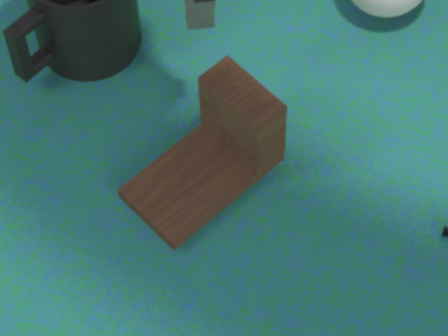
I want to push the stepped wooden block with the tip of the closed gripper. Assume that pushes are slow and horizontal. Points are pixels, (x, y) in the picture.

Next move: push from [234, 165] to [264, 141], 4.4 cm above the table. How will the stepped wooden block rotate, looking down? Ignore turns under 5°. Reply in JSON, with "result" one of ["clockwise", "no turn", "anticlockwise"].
{"result": "anticlockwise"}
